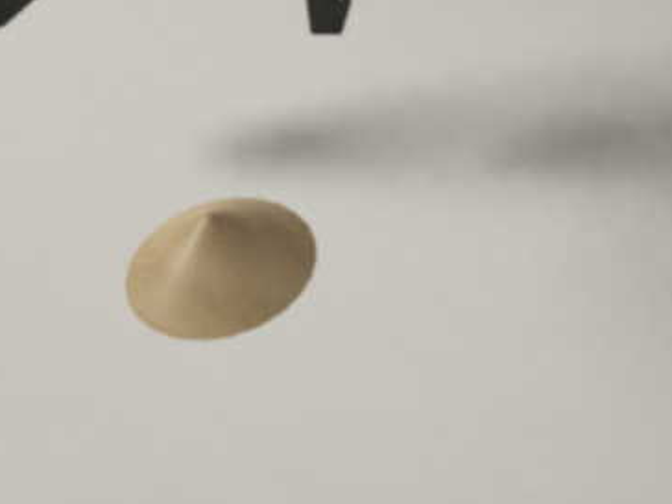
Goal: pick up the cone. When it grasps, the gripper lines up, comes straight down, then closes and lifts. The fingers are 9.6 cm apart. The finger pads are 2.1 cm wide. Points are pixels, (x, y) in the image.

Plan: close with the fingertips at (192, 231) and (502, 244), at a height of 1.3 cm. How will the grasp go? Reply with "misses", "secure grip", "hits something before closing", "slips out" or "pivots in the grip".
hits something before closing
